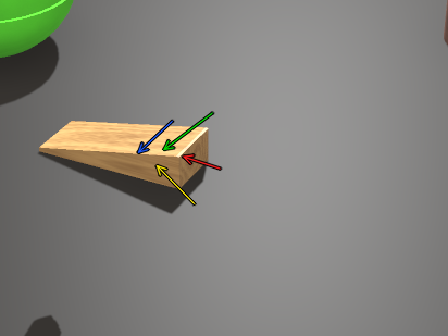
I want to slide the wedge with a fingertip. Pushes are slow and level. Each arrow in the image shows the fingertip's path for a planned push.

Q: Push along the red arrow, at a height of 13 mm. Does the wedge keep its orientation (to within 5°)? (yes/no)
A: yes
